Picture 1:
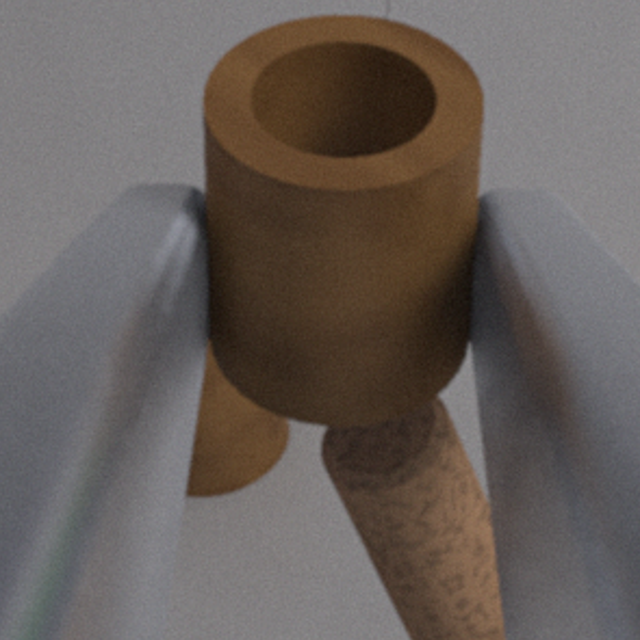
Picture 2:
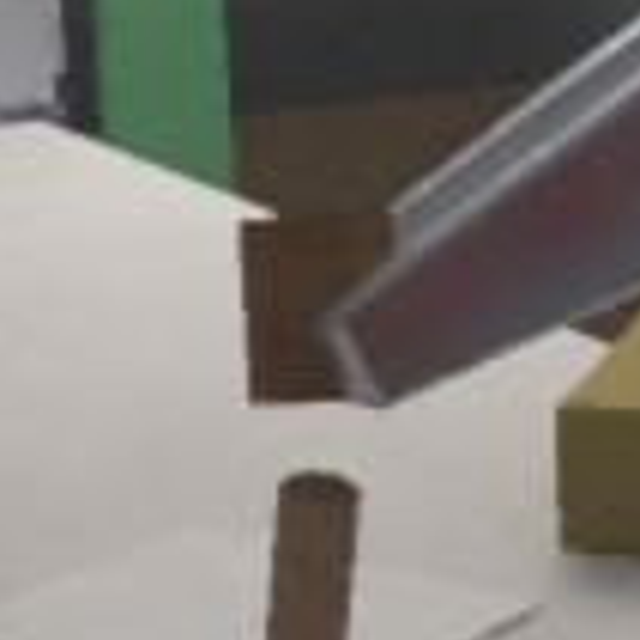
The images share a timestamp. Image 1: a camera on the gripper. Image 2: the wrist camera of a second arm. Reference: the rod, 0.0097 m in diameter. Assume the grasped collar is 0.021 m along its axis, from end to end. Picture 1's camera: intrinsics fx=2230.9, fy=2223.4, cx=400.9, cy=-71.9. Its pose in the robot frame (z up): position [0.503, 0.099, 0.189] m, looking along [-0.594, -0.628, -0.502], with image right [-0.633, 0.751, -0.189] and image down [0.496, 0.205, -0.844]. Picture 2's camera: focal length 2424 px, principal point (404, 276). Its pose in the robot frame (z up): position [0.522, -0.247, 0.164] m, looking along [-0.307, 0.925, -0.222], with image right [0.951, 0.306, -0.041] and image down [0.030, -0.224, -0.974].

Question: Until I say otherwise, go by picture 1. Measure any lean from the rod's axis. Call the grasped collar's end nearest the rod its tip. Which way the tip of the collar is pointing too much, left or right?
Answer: It points too much to the left.

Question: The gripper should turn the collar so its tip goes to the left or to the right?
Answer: So the tip goes to the right.

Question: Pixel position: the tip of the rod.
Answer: (381, 428)

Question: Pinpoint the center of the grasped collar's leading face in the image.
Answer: (339, 333)

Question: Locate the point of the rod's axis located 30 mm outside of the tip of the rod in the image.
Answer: (242, 131)

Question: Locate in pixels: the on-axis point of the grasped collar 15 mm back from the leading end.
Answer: (342, 166)

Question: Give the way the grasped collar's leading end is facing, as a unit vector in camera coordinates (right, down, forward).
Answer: [-0.03, 0.83, 0.56]

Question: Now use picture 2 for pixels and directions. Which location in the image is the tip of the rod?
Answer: (320, 483)

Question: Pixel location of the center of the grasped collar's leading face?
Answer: (327, 398)

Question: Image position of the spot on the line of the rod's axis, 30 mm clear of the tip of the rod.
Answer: (343, 232)

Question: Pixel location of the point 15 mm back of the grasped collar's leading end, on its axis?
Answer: (318, 267)

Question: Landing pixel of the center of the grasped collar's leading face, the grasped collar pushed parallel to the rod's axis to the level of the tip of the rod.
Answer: (319, 483)

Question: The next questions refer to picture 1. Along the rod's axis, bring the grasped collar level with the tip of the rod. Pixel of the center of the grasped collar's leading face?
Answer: (384, 427)

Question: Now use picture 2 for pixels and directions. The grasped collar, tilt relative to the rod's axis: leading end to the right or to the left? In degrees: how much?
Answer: 9 degrees right
